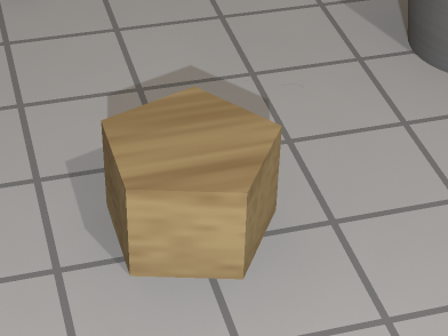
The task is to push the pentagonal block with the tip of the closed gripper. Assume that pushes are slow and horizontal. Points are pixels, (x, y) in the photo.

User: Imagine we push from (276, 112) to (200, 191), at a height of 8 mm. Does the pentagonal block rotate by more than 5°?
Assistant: No
